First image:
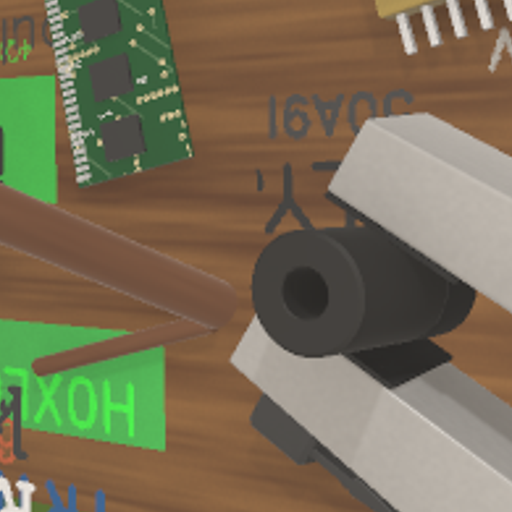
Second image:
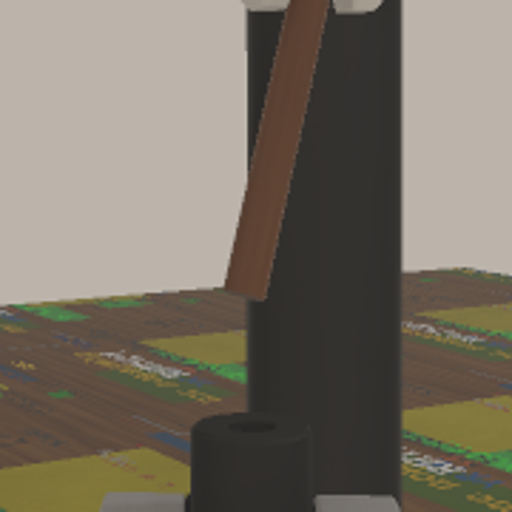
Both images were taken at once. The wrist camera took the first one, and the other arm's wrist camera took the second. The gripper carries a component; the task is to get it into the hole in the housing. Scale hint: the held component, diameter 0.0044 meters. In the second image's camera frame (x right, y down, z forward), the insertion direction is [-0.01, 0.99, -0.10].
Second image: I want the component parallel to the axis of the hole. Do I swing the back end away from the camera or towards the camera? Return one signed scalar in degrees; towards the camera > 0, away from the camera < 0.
15

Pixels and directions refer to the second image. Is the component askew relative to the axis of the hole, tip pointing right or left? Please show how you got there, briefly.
Tip at (243, 295)
30 mm back along its center line: (304, 20)
If it were straight, that would be at (245, 2)
The difference has a component of 60.4 px right
At about 9.37 px/mm, that's 60.4 / 9.37 = 6.4 mm
Its back end leans asin(6.4 / 30) = 12° that way, so its tip points left
Final answer: left

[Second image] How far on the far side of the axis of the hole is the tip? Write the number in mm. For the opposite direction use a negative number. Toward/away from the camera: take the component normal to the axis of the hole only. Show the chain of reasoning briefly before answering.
The second image: tip at (243, 295), hole at (251, 425)
The first image: tip at (217, 304), hole at (304, 293)
Let g be the gap along the axis, d the offset away from the second image's camera, and s the offset to the right in the second image
s ≈ -0.9 mm
In the second image it looks 12.6 mm out along the axis: 0.97 g + 0.23 d = 12.6
In the first image it looks 0.0 mm across the axis (down is positive): -0.7 d - 0.72 s = 0.0
Solving: g = 12.8 mm, d = 0.9 mm
Final answer: 0.9
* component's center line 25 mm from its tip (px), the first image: (21, 222)
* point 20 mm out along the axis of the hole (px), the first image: (180, 309)
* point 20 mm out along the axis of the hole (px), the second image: (252, 224)
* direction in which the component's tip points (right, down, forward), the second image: [-0.23, 0.91, -0.34]
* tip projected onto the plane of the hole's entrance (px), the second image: (242, 423)
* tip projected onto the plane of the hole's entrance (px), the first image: (292, 295)

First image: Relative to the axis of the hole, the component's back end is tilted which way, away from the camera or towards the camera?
away
